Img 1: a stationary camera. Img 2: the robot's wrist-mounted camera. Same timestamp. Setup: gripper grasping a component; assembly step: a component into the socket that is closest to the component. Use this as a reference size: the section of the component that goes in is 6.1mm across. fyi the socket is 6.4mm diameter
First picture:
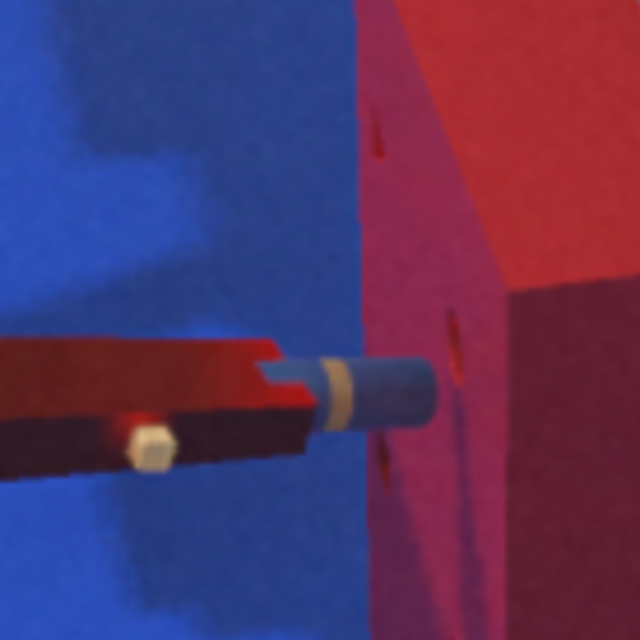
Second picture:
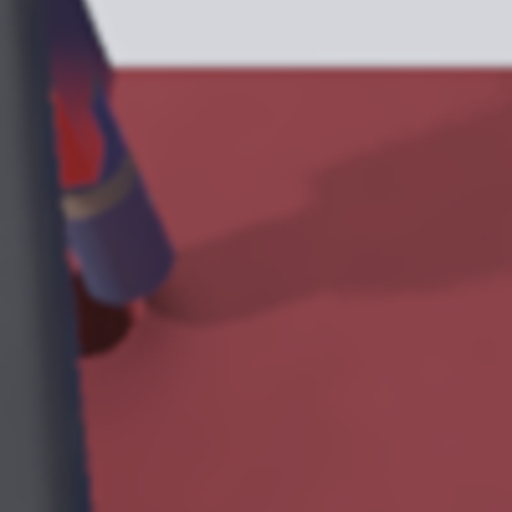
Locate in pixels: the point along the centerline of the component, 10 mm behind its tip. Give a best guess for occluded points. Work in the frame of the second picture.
[82, 161]

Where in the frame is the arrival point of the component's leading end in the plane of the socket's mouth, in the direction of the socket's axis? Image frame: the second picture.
[136, 293]

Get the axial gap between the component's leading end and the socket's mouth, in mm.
3.1

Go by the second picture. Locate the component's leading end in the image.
[133, 269]

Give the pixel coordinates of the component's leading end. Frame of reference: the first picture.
[422, 391]

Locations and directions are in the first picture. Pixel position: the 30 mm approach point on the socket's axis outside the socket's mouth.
[102, 394]

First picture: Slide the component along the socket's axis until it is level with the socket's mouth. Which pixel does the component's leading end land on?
[458, 387]

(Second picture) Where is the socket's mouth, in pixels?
[88, 311]

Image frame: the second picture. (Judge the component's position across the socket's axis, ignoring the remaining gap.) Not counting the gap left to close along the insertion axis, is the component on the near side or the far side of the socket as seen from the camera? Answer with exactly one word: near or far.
far

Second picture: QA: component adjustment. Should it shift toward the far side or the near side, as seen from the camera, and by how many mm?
Near side, 0.6 mm

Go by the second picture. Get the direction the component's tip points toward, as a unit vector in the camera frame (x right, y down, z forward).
[0.26, 0.81, 0.53]

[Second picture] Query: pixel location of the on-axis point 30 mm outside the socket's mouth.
[42, 45]

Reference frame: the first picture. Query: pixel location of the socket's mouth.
[455, 348]

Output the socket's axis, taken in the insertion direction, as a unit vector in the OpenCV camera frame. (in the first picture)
[0.98, -0.15, 0.15]

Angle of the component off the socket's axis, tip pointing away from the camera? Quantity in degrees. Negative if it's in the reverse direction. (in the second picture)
-16.0

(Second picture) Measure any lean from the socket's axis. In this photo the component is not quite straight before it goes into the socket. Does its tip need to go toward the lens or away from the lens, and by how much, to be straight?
Away from the lens, 16.0°

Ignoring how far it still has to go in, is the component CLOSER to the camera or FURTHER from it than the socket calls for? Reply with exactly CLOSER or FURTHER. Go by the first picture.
FURTHER

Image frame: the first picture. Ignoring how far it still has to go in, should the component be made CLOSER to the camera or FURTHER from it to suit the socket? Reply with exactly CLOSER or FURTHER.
CLOSER

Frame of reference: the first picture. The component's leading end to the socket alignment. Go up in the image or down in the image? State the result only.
up
